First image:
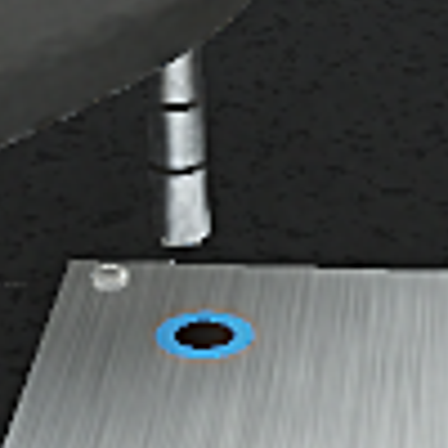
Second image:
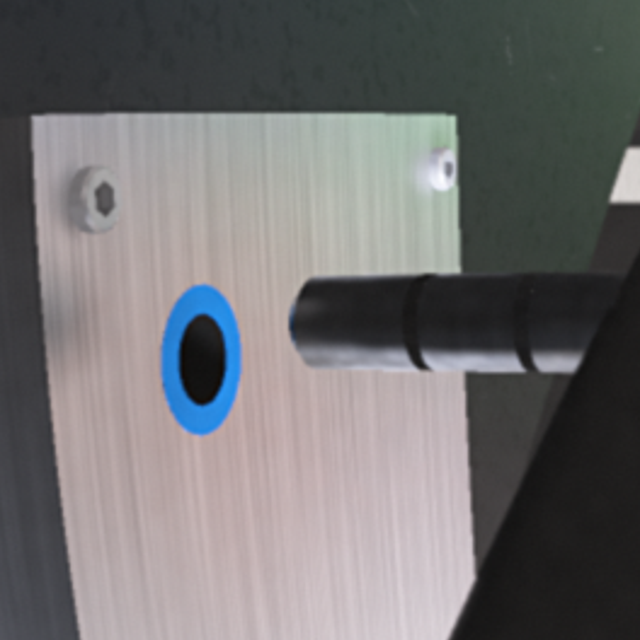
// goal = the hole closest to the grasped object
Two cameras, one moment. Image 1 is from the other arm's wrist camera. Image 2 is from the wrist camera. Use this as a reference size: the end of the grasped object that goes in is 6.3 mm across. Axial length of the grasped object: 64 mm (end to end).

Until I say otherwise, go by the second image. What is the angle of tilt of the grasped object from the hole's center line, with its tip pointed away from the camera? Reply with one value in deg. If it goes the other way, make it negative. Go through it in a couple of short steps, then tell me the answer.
If it were straight, the grasped object would be seen about 62° from end-on
It's seen about 60° from end-on
Its rear end leans 62 - 60 = 2° nearer to the camera, so its tip points further from the camera
Answer: 2
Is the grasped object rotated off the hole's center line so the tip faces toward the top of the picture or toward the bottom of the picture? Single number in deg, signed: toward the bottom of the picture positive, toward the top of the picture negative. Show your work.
Tip at (305, 322)
10 mm back along its center line: (437, 322)
If it were straight, that would be at (439, 323)
The difference has a component of 1.1 px toward the top of the picture
At about 15.31 px/mm, that's 1.1 / 15.31 = 0.1 mm
Its rear end leans asin(0.1 / 10) = 1° that way, so its tip points toward the bottom of the picture
Answer: 1
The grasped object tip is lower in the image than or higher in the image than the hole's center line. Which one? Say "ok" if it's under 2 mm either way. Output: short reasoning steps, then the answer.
Tip at (305, 322), hole at (202, 359)
Gap along the axis ≈ 10.3 mm
Pushed straight in, it lands at (180, 322)
Its miss has a component of 37.2 px toward the top of the picture
Scale that way ≈ 13.87 px/mm
Offset = 37.2 / 13.87 = 2.7 mm
Answer: Higher
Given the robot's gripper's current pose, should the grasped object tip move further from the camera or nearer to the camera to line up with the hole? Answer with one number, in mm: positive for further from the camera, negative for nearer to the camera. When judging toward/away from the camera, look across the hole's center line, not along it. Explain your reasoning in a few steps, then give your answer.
The second image: tip at (305, 322), hole at (202, 359)
The first image: tip at (182, 238), hole at (204, 335)
Let g be the gap along the axis, d the offset away from the second image's camera, and s the offset downward in the second image
s ≈ -2.7 mm
In the second image it looks 7.0 mm out along the axis: 0.84 g + 0.54 d + 0.01 s = 7.0
In the first image it looks -2.3 mm across the axis (right is positive): 0.96 d - 0.27 s = -2.3
Solving: g = 10.4 mm, d = -3.2 mm
Answer: 3.2
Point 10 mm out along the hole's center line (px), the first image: (202, 254)
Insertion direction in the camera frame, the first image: [0.01, 0.95, 0.31]
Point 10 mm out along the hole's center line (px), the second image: (321, 361)
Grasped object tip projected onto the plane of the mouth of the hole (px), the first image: (184, 321)
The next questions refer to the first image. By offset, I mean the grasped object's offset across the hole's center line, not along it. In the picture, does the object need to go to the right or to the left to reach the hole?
It needs to go to the right.
